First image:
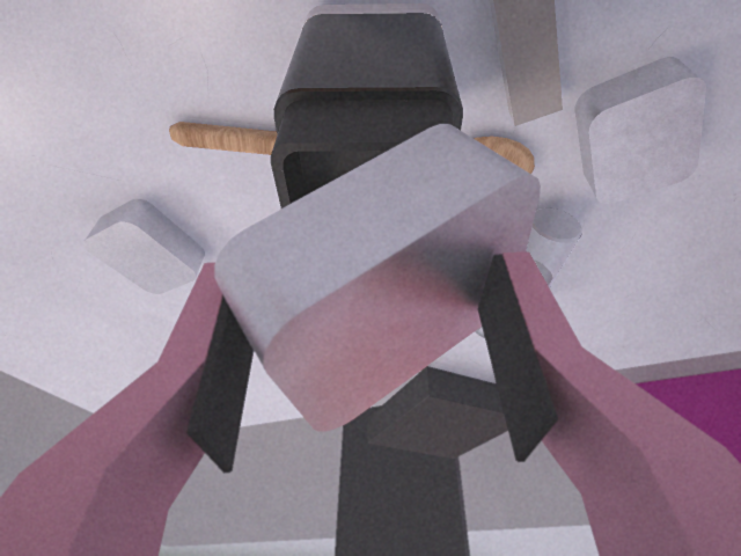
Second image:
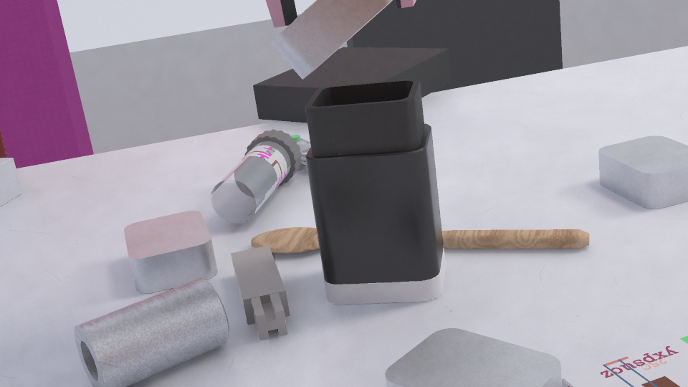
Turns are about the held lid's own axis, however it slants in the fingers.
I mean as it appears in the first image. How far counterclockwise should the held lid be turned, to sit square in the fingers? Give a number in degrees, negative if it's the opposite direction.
-9
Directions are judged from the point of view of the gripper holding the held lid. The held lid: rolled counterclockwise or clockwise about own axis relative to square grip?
Counterclockwise
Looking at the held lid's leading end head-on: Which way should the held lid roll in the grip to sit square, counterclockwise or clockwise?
Counterclockwise
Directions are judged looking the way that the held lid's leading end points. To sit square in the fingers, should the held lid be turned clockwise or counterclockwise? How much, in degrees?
Clockwise, 9 degrees
